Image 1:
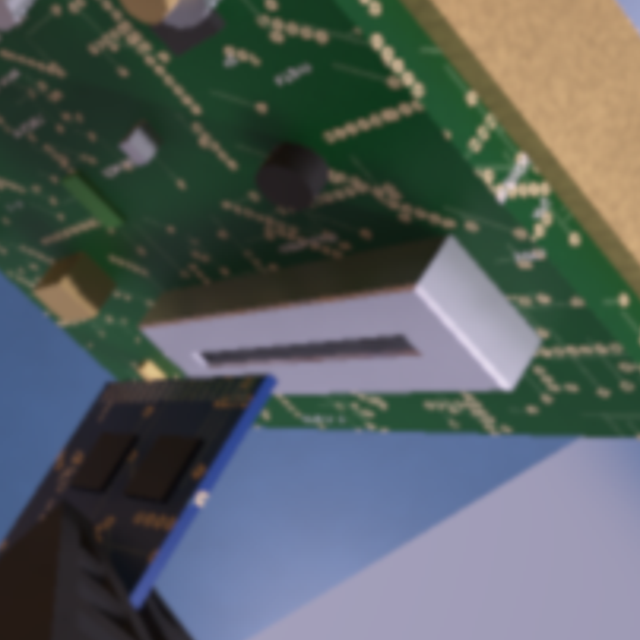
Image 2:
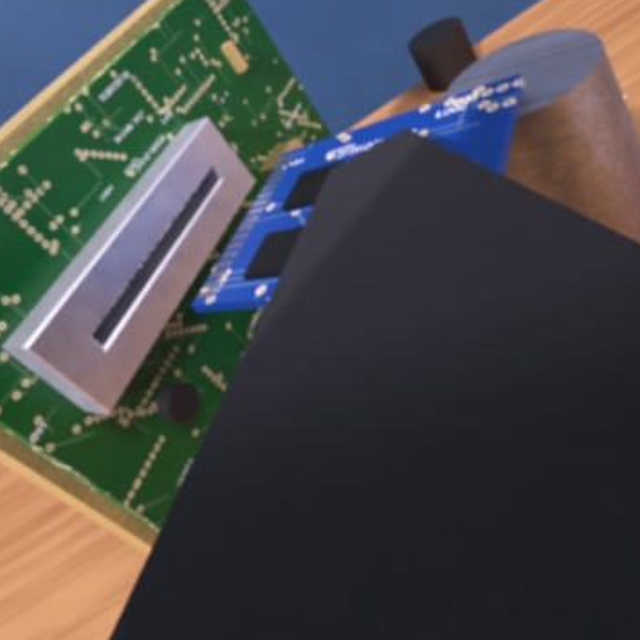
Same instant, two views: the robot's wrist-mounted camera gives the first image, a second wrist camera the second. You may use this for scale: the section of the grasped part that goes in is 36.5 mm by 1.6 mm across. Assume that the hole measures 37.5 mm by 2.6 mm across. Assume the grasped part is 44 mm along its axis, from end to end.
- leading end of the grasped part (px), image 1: (181, 380)
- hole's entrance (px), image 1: (289, 354)
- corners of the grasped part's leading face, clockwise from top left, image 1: (107, 380), (270, 371), (279, 380), (114, 387)
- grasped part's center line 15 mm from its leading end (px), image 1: (122, 473)
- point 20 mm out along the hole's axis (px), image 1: (205, 479)
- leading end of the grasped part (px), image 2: (245, 223)
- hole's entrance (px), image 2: (165, 246)
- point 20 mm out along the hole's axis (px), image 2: (253, 232)
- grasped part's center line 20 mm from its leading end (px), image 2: (339, 201)
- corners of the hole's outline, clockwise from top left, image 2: (213, 167), (221, 178), (105, 346), (92, 336)
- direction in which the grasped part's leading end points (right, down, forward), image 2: [-0.72, 0.16, 0.67]
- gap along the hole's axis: 8.5 mm
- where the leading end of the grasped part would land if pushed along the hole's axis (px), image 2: (211, 229)
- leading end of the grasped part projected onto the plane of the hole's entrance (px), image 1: (216, 331)
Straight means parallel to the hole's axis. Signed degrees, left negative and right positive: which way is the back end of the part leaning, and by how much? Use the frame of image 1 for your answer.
+2°
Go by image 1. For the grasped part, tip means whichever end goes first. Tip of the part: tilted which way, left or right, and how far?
2° to the left
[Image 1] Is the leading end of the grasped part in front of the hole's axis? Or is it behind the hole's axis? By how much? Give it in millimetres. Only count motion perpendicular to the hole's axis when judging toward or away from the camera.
5.4 mm behind
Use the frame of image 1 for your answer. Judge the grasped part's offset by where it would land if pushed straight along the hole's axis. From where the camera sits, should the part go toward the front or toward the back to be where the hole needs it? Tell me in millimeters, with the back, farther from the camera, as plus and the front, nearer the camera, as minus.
-5.4 mm
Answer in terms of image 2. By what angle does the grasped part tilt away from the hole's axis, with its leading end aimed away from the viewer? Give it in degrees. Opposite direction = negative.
2
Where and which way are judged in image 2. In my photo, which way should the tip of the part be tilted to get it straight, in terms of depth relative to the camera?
Toward the camera
